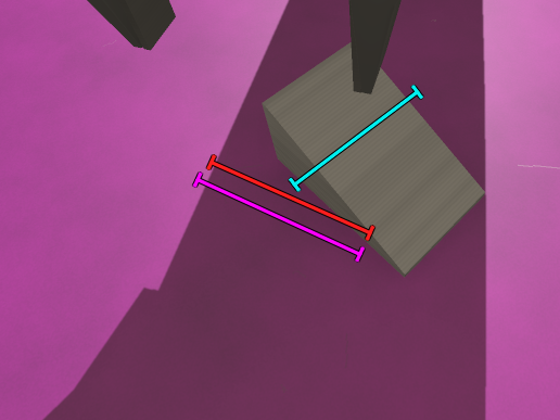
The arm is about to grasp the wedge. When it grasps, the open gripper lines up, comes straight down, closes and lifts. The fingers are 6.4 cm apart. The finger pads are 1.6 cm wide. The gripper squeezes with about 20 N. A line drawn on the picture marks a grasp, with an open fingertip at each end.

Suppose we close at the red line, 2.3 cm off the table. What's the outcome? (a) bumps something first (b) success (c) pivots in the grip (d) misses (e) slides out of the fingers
d
